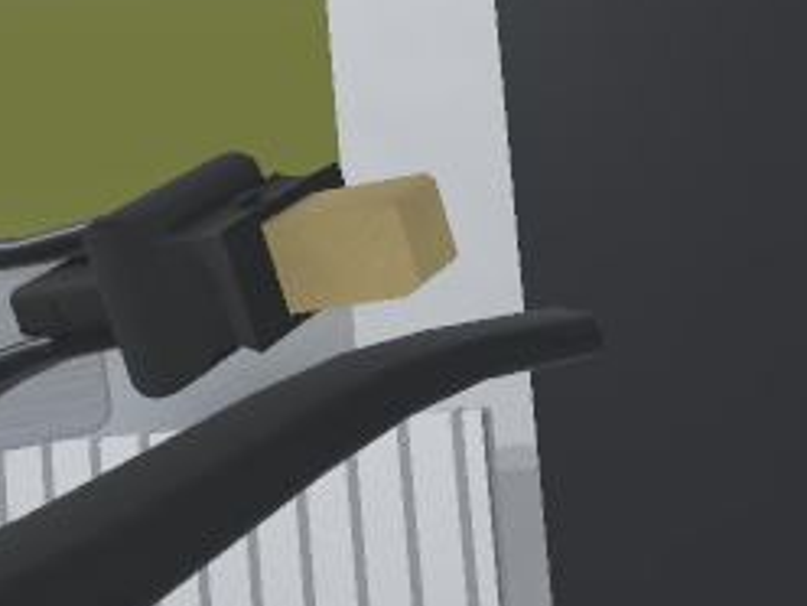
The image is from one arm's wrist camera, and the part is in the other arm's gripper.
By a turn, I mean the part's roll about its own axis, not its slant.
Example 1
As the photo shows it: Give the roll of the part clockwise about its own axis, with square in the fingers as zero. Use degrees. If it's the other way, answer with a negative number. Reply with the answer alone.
-18
